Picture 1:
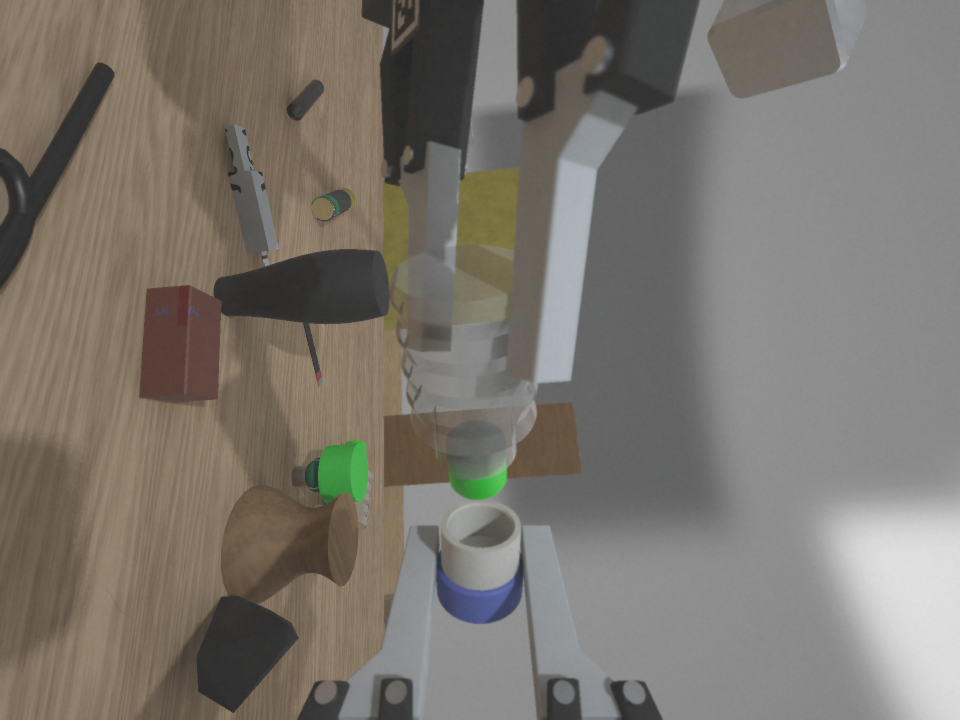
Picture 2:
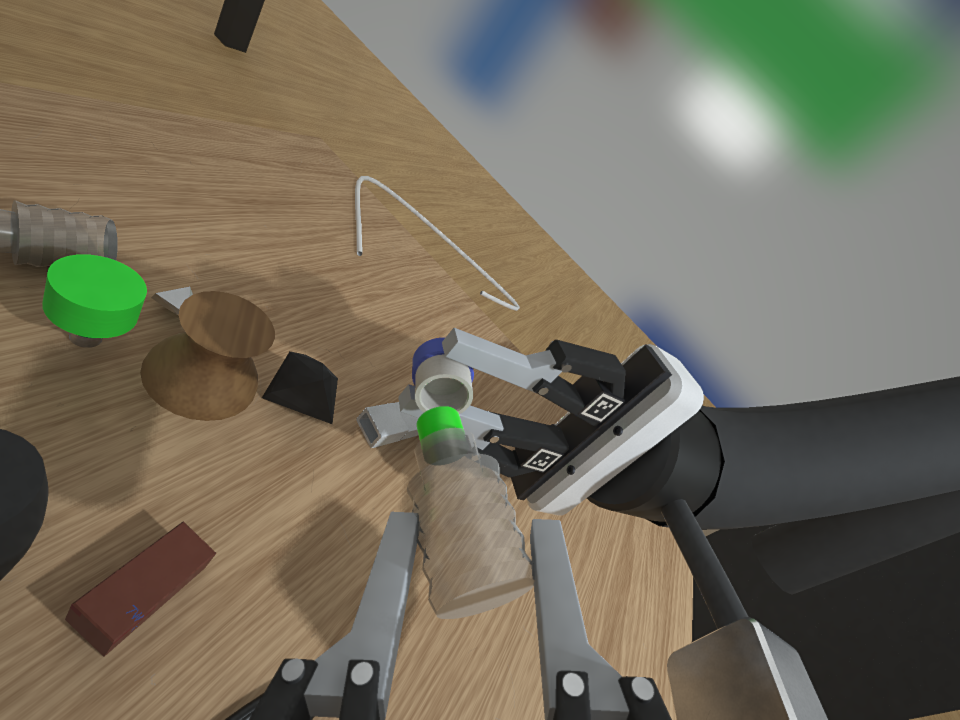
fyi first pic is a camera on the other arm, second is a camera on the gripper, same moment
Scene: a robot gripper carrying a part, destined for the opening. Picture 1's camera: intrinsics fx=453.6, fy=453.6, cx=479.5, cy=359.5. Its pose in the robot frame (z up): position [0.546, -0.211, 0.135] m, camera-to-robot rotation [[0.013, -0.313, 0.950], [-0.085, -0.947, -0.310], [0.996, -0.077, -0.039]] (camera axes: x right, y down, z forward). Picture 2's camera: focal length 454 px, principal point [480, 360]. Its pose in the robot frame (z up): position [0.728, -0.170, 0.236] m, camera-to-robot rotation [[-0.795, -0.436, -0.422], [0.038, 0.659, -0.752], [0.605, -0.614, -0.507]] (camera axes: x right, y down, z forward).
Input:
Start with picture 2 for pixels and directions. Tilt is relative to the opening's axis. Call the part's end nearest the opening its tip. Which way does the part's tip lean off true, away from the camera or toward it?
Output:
Toward
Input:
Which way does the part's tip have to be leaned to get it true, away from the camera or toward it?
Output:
Away
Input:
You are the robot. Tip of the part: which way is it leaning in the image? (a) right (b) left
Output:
b
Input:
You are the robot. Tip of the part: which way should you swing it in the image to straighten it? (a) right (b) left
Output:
a
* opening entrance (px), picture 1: [480, 523]
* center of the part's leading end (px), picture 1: [478, 478]
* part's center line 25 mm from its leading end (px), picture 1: [473, 412]
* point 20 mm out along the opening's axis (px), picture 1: [482, 463]
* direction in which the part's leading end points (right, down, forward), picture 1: [0.04, 0.83, 0.56]
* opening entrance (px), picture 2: [444, 396]
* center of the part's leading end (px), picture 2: [437, 419]
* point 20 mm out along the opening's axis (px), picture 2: [446, 432]
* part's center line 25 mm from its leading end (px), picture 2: [453, 478]
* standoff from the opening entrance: 13.4 mm
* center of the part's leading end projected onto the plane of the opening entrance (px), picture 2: [436, 395]
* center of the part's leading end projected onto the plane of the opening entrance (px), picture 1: [477, 517]
